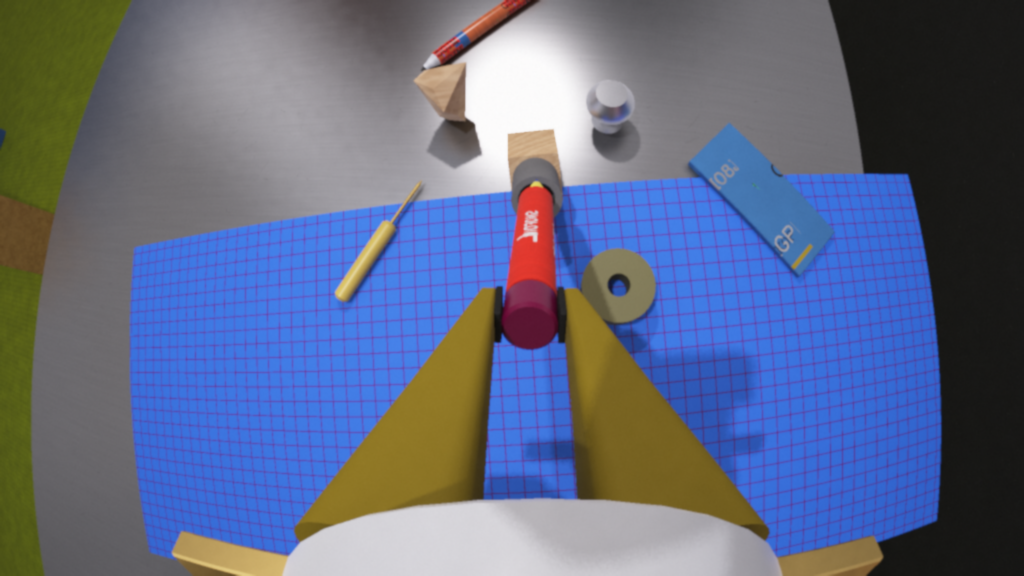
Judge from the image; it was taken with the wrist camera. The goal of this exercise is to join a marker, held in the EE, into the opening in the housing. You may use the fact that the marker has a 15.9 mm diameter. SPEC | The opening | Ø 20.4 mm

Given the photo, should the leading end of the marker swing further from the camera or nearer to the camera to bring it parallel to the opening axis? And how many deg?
Nearer, 4°
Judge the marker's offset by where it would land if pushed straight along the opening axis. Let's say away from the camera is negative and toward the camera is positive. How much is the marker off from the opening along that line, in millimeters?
+11.5 mm
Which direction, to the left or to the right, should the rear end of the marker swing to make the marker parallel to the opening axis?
Right
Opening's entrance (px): (536,200)
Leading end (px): (536,180)
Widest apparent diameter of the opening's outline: 37 px
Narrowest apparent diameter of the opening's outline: 34 px
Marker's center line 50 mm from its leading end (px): (535,211)
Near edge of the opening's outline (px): (535,183)
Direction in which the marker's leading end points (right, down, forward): [0.06, -0.48, 0.88]
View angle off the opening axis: 22°
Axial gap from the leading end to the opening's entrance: 0.2 mm
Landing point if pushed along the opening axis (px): (536,180)
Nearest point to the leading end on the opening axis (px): (536,200)
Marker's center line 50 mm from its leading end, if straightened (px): (539,218)
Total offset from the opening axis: 11.5 mm
